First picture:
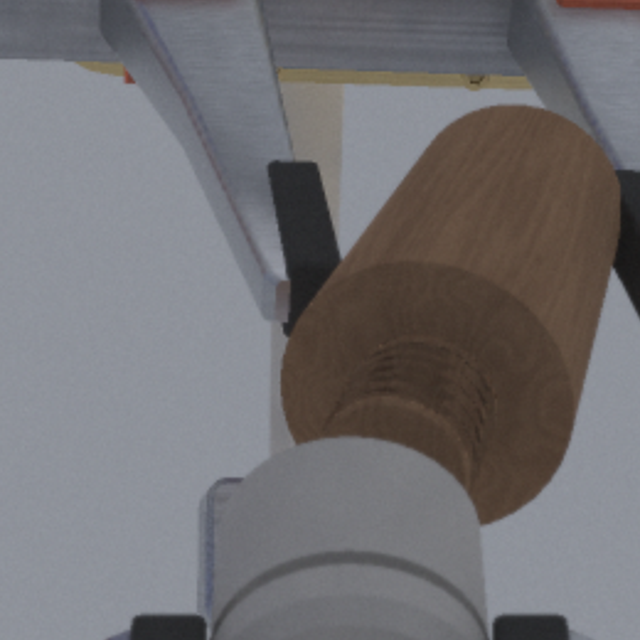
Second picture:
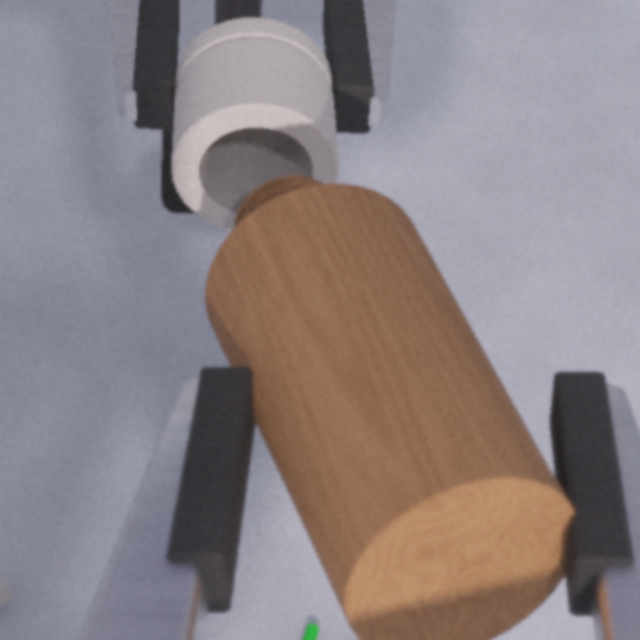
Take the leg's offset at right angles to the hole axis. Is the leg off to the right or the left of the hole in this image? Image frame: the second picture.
The right
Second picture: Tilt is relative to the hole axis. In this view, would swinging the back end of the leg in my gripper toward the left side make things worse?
No
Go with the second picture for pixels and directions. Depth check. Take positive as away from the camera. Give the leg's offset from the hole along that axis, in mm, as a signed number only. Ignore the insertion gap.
+1.9
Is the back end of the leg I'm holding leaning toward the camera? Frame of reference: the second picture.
Yes.
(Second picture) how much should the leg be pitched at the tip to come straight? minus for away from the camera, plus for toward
+7°
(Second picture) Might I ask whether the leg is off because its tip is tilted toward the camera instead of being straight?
No
